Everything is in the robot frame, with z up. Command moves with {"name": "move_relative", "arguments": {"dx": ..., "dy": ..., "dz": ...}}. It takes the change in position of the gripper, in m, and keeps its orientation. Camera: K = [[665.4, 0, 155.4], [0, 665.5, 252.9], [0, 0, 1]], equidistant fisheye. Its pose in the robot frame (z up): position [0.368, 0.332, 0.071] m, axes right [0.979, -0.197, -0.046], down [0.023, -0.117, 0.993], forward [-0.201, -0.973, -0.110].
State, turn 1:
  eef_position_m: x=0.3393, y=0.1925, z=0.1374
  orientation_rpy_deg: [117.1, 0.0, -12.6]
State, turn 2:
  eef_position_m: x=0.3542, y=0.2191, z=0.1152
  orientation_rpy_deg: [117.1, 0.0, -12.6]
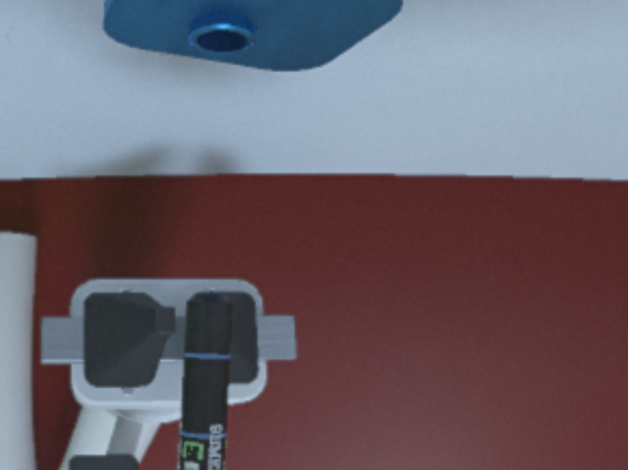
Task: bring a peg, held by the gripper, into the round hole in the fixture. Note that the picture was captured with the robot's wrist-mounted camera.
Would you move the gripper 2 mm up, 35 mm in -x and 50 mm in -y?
{"name": "move_relative", "arguments": {"dx": -0.0350, "dy": -0.0500, "dz": 0.0020}}
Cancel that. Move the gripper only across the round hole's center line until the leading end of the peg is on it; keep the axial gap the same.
{"name": "move_relative", "arguments": {"dx": 0.0020, "dy": 0.0098, "dz": 0.0000}}
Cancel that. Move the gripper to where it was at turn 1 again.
{"name": "move_relative", "arguments": {"dx": -0.0149, "dy": -0.0266, "dz": 0.0222}}
